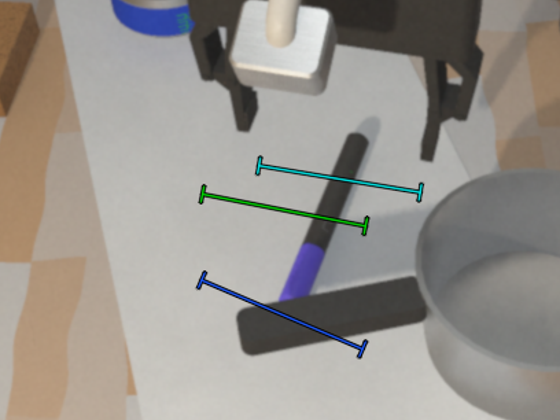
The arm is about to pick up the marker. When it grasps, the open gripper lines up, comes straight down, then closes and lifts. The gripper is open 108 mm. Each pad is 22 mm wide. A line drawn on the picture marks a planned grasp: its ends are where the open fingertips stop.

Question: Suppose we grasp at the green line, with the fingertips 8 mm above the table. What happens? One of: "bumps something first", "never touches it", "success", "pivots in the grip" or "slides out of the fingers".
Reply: success
